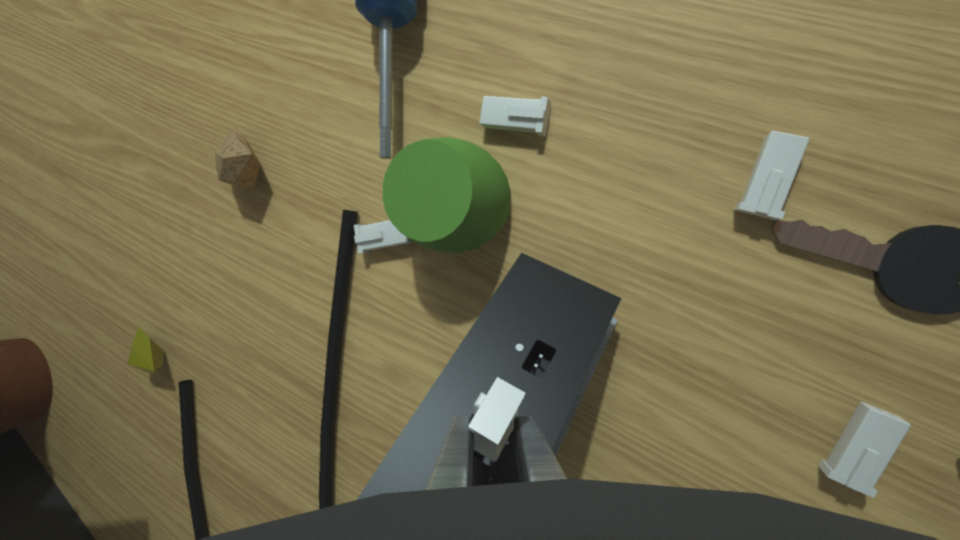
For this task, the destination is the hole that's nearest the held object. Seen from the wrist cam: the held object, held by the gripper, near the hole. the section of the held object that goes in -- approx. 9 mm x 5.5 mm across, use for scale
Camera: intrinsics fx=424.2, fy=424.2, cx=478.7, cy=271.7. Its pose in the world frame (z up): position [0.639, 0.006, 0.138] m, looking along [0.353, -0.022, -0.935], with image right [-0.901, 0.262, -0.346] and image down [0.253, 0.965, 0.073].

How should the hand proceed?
It's lined up and straight, so push it straight in.
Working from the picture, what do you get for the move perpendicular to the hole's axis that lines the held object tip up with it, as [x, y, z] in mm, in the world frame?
[0.1, 0.1, 0.1]
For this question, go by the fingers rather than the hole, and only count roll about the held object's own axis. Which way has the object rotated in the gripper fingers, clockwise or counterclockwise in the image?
Clockwise
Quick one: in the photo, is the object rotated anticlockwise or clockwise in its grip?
It's rotated clockwise in its grip.
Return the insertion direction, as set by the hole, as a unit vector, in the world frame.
[0.43, 0.53, -0.73]
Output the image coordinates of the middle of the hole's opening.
(493, 442)
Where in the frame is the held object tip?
(494, 437)
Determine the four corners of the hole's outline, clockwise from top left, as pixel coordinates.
(492, 418), (514, 431), (494, 469), (471, 454)
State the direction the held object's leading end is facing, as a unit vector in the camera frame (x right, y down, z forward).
[0.00, 0.56, 0.83]
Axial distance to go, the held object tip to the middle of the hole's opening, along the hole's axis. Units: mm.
Can't tell exactly when looking along the axis: about 1 to 13 mm. A look from the side would help.
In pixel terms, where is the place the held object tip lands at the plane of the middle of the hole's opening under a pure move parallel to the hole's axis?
(493, 442)
